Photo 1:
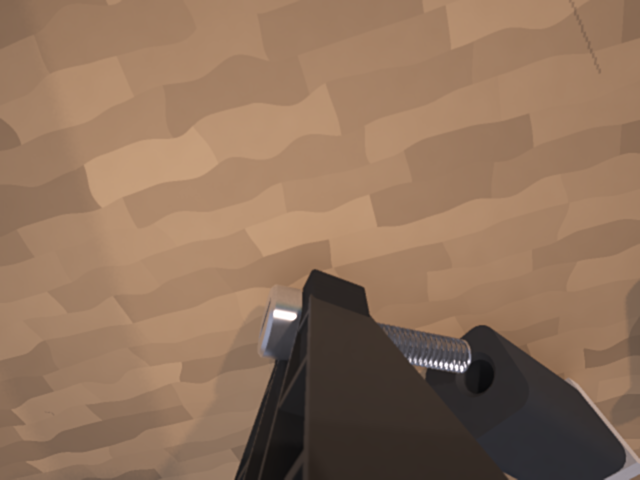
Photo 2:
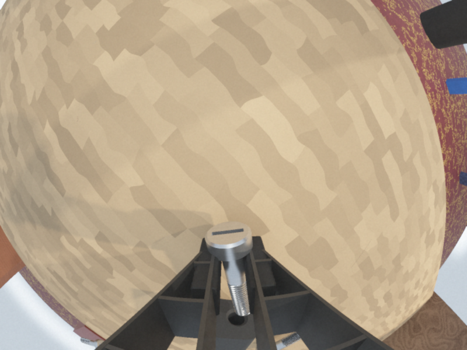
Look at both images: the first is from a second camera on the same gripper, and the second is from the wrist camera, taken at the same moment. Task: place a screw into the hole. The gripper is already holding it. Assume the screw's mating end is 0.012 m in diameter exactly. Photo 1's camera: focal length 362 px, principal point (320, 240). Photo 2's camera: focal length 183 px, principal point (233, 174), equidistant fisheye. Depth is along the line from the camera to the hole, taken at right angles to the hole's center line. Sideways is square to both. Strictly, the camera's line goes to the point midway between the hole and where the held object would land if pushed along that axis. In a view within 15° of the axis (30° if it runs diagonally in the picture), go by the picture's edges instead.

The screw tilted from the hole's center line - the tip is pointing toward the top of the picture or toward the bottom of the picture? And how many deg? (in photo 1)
up, 20°
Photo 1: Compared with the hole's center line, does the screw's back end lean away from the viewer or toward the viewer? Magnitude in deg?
away, 8°
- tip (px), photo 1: (461, 356)
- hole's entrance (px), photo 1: (474, 373)
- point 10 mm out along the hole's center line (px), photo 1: (455, 361)
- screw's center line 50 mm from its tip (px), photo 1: (325, 330)
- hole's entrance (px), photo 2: (237, 317)
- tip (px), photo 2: (243, 309)
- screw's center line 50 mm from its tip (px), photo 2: (233, 261)
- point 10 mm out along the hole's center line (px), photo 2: (240, 310)
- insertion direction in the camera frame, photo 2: [-0.22, 0.95, 0.22]
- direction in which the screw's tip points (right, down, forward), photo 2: [0.14, 0.95, 0.27]
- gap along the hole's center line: 9 mm
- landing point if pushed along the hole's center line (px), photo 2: (240, 316)
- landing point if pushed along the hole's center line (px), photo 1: (478, 367)
